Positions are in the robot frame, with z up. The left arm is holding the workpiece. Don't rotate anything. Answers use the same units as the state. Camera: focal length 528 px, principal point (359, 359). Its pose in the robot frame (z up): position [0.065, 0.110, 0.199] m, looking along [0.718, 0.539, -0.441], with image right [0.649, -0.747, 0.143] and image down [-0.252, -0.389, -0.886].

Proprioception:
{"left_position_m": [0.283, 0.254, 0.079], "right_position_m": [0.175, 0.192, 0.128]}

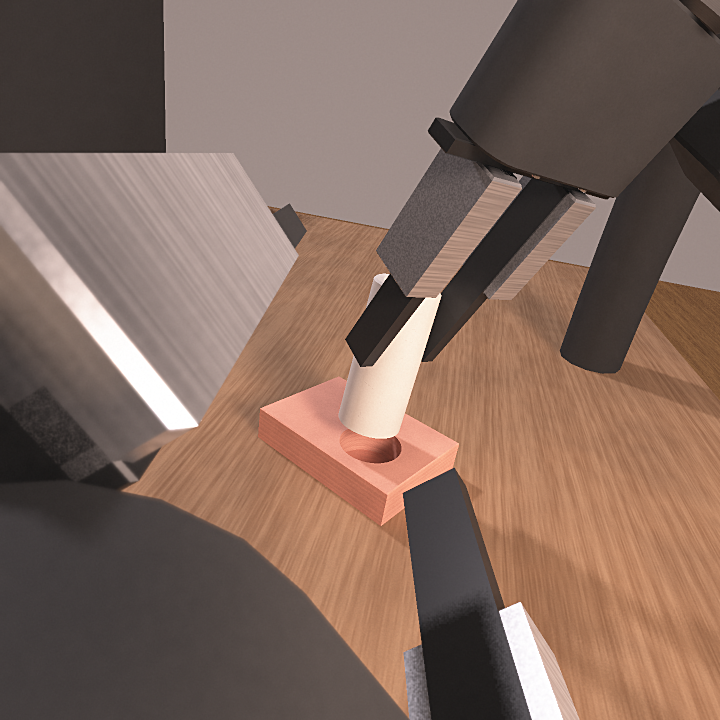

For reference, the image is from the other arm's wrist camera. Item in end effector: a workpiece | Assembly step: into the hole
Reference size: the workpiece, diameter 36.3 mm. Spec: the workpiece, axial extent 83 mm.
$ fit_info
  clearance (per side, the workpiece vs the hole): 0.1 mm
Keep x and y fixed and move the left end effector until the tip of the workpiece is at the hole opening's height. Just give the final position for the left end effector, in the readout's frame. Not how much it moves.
[0.283, 0.254, 0.066]

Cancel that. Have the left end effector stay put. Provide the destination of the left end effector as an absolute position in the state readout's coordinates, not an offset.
[0.283, 0.254, 0.079]
